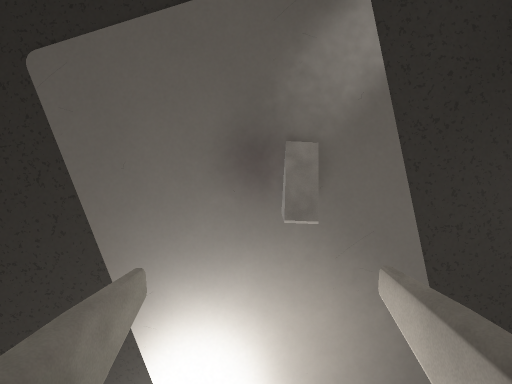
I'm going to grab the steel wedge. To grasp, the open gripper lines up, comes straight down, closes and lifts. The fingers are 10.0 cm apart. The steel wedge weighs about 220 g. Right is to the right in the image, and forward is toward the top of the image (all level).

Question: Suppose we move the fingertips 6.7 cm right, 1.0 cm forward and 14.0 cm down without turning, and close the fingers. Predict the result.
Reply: It's held firmly, and lifts cleanly.

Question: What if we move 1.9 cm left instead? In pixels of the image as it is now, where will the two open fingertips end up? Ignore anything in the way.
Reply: (101, 282) and (334, 279)
